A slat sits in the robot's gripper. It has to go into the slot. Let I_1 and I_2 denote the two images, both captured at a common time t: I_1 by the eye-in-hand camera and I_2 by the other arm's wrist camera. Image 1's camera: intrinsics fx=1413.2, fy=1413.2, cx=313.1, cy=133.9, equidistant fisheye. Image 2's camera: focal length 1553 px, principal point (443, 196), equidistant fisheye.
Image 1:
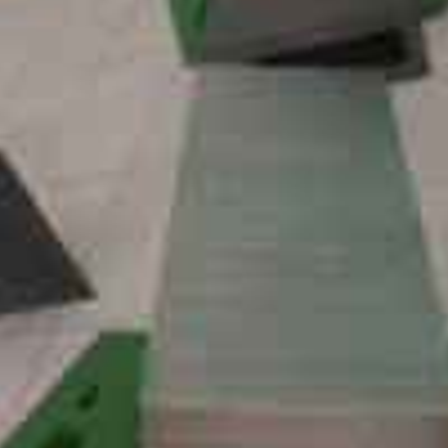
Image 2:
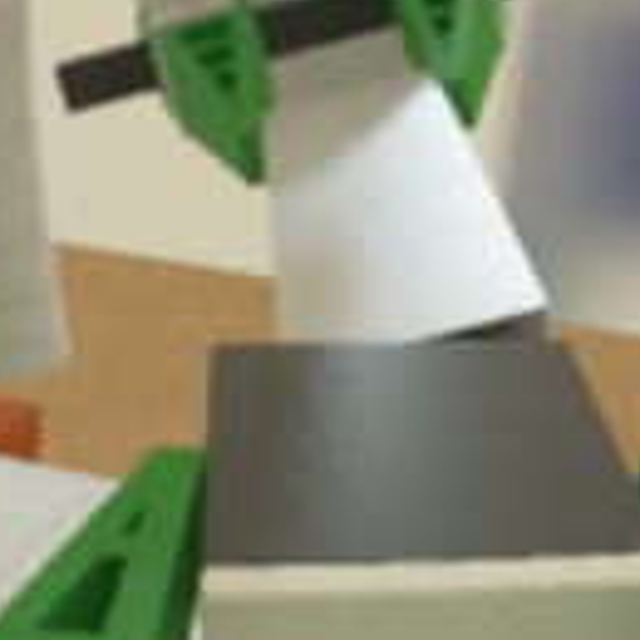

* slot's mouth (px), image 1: (314, 64)
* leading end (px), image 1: (290, 84)
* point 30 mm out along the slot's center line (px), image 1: (318, 130)
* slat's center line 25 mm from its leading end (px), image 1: (292, 141)
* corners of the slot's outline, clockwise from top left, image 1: (220, 66), (401, 26), (409, 62), (229, 102)
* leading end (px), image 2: (420, 362)
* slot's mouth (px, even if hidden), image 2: (389, 398)
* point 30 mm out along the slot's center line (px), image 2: (367, 285)
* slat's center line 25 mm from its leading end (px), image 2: (395, 274)
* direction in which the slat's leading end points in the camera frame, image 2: [0.13, 0.32, -0.94]
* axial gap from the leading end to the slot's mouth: 7.8 mm
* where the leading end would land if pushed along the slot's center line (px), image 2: (428, 395)
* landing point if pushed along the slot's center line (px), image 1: (290, 68)

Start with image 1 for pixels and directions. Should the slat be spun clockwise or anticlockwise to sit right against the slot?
anticlockwise
